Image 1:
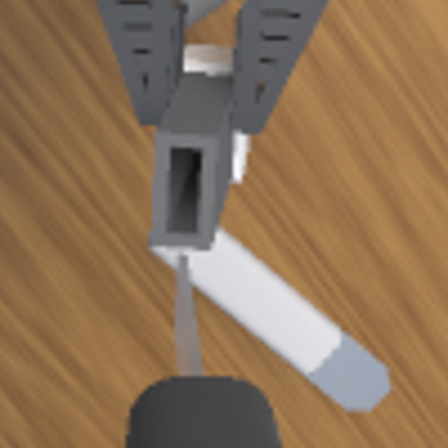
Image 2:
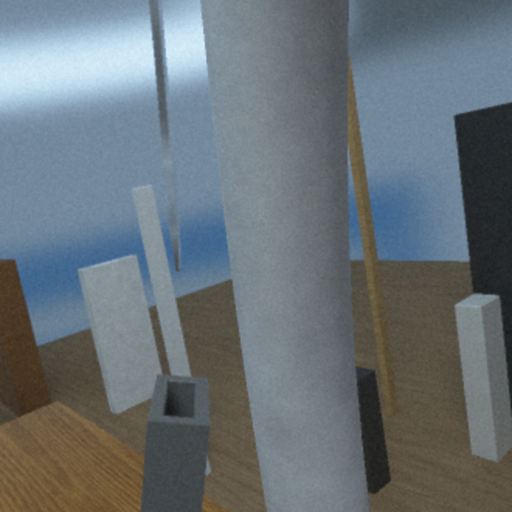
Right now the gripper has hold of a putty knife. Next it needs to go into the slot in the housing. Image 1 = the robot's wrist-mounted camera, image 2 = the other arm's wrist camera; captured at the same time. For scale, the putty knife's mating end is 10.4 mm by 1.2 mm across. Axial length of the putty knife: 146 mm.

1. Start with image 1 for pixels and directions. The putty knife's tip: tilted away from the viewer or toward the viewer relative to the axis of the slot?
away
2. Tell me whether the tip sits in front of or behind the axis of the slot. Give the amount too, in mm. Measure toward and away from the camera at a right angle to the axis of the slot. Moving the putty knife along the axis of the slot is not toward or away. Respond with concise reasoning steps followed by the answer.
Image 1: tip at x=179, y=274, slot at x=183, y=192
Image 2: tip at x=178, y=266, slot at x=180, y=397
Let g be the gap along the axis, d the offset away from image 1's camera, and s the offset to the right in image 1
s ≈ 3.4 mm
In image 1 it looks 11.1 mm out along the axis: 0.36 g + 0.93 d - 0.02 s = 11.1
In image 2 it looks 21.3 mm out along the axis: 0.91 g + 0.39 d + 0.11 s = 21.3
Solving: g = 21.4 mm, d = 3.7 mm
So: 3.7 mm behind
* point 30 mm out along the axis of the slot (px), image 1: x=155, y=268
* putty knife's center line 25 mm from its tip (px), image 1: x=186, y=338
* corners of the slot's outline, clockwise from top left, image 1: x=170, y=147, x=201, y=150, x=196, y=235, x=166, y=233
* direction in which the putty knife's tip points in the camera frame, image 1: [-0.14, -0.19, 0.97]
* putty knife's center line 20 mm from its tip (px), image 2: x=168, y=146
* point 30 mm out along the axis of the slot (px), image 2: x=196, y=219
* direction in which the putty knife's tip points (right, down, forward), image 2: [0.07, 0.97, 0.25]
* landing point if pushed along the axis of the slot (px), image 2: x=168, y=385
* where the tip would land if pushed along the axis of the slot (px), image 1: x=197, y=220
